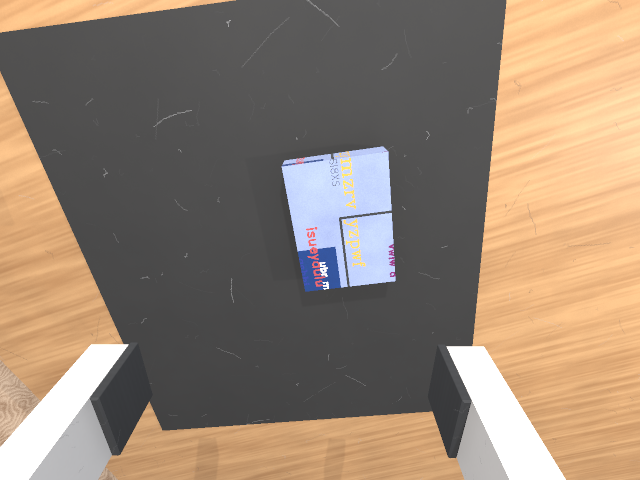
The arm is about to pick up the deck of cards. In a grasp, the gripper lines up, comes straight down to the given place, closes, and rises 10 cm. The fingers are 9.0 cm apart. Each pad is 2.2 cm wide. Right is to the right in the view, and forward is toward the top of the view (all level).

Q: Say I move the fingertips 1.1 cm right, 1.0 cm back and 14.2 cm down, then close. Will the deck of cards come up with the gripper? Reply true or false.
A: false

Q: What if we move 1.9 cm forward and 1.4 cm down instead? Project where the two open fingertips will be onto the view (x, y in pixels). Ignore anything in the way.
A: (153, 294) and (427, 296)

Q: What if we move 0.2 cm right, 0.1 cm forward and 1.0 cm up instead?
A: (137, 393) and (449, 395)

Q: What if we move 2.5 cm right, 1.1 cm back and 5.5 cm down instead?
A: (258, 297) and (447, 298)
